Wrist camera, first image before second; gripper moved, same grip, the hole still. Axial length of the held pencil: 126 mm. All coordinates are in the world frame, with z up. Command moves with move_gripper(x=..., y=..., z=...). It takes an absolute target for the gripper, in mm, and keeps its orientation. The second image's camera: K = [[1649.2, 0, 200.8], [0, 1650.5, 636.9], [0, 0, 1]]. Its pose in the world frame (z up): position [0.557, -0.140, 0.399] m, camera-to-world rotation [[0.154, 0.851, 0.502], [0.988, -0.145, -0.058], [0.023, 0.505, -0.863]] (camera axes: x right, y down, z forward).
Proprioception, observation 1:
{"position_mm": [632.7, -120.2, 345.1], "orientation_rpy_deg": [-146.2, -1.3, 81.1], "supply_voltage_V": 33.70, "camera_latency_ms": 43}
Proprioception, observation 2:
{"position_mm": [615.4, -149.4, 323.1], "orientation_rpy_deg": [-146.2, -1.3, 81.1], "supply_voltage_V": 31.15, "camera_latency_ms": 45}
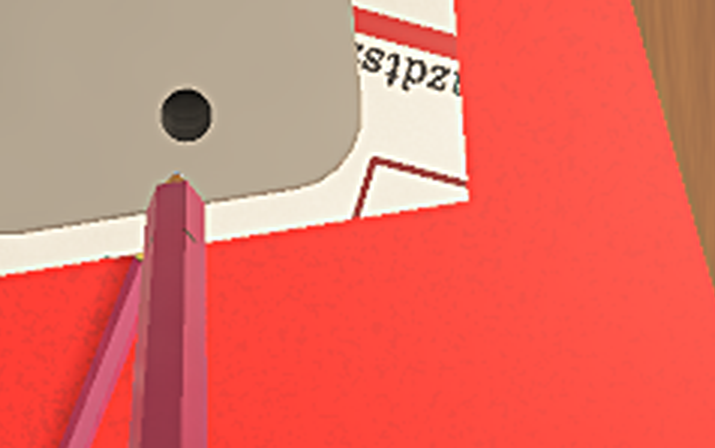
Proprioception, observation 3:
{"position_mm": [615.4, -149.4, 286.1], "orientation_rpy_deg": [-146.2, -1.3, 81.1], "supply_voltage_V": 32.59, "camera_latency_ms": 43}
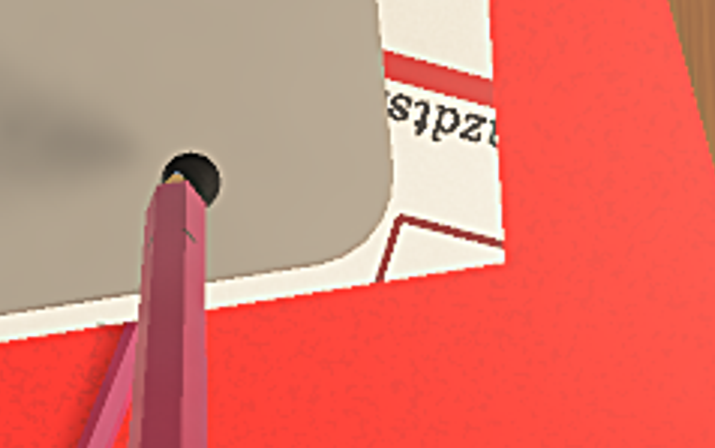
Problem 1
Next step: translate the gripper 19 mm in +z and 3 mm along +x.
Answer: move_gripper(x=618.4, y=-149.4, z=305.1)

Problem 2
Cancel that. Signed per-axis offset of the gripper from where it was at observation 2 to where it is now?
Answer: [0.0, 0.0, -37.0]

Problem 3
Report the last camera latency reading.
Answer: 43 ms
